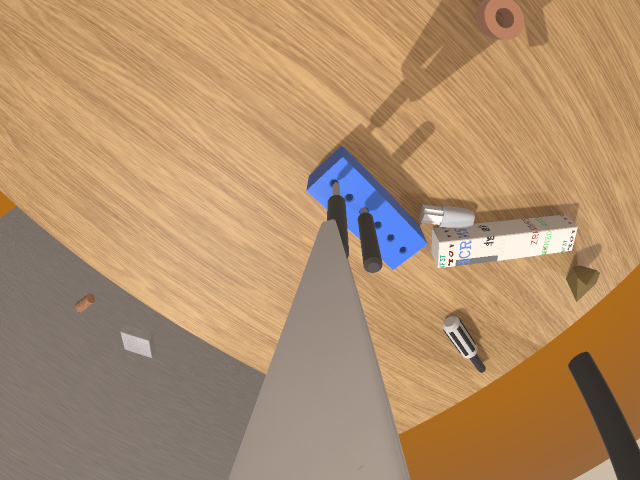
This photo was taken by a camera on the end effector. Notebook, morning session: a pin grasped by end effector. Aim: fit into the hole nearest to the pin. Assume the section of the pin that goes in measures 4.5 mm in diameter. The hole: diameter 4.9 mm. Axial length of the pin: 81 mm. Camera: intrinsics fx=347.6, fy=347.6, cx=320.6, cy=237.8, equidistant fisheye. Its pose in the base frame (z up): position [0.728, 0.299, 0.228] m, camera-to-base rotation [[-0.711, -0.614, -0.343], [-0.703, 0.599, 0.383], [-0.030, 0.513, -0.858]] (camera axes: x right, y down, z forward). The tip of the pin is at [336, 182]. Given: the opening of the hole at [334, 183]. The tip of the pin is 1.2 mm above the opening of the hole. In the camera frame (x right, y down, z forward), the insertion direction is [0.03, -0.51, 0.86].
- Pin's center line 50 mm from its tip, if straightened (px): [336, 220]
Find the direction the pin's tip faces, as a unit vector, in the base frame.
[0.00, 0.00, -1.00]
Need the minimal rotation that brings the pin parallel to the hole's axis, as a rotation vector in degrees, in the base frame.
[0, 0, 0]
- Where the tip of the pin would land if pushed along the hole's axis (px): [336, 181]
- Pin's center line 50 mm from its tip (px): [336, 220]
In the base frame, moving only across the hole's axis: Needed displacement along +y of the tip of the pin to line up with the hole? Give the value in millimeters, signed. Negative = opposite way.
1.5
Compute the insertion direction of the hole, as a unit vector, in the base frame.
[0.00, 0.00, -1.00]
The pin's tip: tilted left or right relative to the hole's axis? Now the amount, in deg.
0°
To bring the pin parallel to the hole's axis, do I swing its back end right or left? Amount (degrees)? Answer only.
0°
